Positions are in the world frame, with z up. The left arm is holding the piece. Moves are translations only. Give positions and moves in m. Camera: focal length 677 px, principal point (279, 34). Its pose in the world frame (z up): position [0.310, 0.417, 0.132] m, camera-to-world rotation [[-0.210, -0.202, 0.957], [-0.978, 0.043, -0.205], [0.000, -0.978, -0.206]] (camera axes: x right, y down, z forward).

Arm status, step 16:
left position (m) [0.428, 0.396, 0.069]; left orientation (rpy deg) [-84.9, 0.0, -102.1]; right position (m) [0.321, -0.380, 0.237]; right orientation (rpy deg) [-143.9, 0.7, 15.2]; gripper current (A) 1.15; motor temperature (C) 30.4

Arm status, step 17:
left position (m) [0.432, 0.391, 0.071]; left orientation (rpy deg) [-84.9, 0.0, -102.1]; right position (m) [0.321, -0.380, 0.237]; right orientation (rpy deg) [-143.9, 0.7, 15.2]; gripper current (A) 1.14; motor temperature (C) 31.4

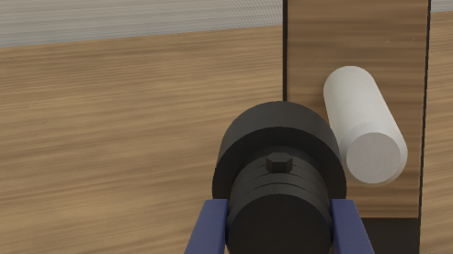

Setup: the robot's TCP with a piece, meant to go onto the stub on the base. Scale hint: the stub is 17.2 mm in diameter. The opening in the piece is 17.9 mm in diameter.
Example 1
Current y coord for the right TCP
-0.380 m
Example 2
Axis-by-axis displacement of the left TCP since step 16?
[0.004, -0.005, 0.002]
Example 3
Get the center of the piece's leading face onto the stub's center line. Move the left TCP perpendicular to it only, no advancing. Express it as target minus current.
[-0.005, -0.022, -0.001]
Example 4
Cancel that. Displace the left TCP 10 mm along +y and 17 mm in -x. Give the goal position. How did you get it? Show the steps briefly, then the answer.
Now at [0.432, 0.391, 0.071]
Move by [-0.017, 0.010, 0.000]
x: 0.432 - 0.017 = 0.415
y: 0.391 + 0.010 = 0.401
z: 0.071 + 0.000 = 0.071
Final answer: [0.415, 0.401, 0.071]
